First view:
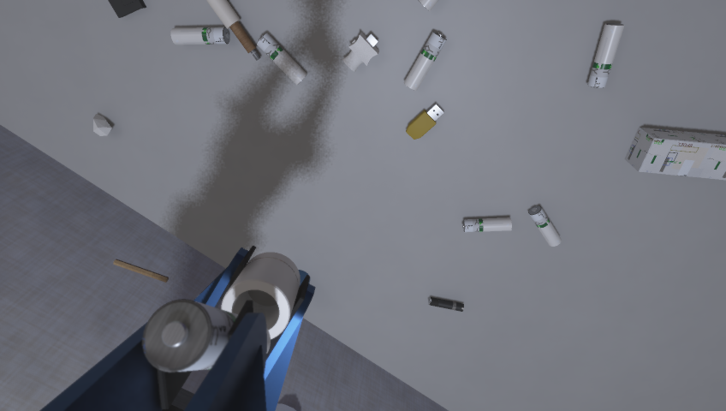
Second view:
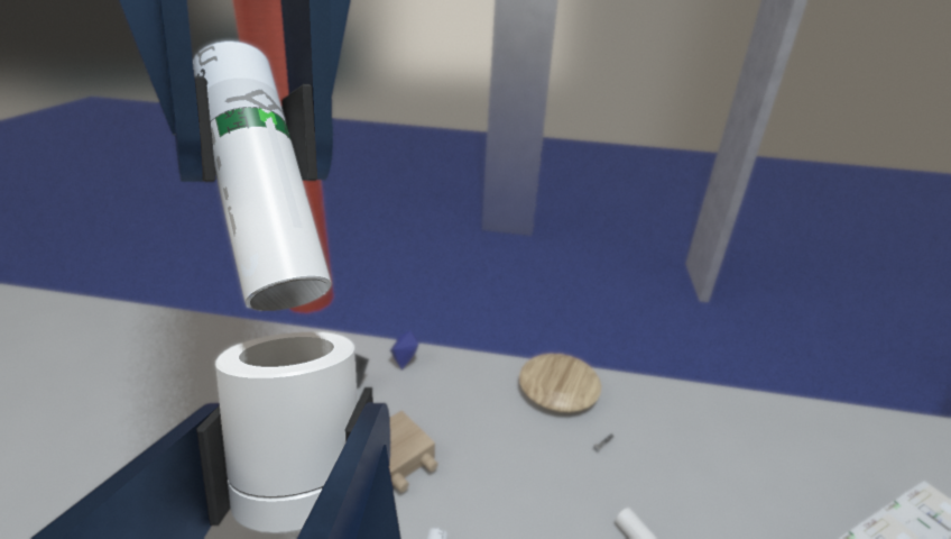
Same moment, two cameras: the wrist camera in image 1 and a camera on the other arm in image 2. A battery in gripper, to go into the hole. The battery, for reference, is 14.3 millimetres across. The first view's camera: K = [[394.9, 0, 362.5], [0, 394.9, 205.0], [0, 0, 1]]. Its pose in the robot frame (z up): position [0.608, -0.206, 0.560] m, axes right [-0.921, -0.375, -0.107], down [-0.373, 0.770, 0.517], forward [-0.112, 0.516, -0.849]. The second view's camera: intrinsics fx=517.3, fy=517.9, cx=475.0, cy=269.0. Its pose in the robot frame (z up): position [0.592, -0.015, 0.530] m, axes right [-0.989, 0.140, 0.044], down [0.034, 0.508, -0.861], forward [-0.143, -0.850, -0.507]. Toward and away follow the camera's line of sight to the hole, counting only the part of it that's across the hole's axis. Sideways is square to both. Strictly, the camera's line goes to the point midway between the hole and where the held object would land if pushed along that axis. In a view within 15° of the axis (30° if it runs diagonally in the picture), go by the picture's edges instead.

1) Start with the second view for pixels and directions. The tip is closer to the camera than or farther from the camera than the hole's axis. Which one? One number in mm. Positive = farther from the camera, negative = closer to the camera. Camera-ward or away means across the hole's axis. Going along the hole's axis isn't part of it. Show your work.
The second view: tip at [290, 296], hole at [287, 350]
The first view: tip at [248, 342], hole at [255, 311]
Let g be the gap along the axis, d the offset away from the second view's camera, and s the offset to the right in the second view
s ≈ 1.1 mm
In the second view it looks 9.2 mm out along the axis: 0.95 g + 0.31 d = 9.2
In the first view it looks 9.4 mm out along the axis: 0.5 g - 0.83 d - 0.24 s = 9.4
Solving: g = 11.3 mm, d = -4.9 mm
Answer: -4.9

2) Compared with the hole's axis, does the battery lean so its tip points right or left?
Right

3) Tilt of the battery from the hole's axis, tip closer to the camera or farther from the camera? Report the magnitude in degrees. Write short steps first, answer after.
If it were straight, the battery would be seen about 78° from end-on
It's seen about 110° from end-on
Its back end leans 110 - 78 = 32° farther from the camera, so its tip points closer to the camera
Answer: Closer, 32 degrees

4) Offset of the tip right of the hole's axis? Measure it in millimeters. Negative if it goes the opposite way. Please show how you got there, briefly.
Tip at [290, 296], hole at [287, 350]
Gap along the axis ≈ 11.3 mm
Pushed straight in, it lands at [294, 358]
Its miss has a component of 6.4 px right
Scale that way ≈ 5.93 px/mm
Offset = 6.4 / 5.93 = 1.1 mm
Answer: +1.1
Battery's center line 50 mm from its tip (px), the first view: [176, 334]
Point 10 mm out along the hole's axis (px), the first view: [248, 326]
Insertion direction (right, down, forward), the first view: [-0.03, -0.22, 0.98]
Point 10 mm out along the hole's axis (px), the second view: [283, 297]
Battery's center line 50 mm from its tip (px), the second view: [231, 67]
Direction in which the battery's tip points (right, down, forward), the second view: [0.34, 0.90, -0.29]
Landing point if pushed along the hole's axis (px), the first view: [256, 324]

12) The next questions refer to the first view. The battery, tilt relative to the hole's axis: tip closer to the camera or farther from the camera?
Farther

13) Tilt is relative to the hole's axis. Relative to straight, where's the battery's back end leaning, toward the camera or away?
It's leaning toward the camera.
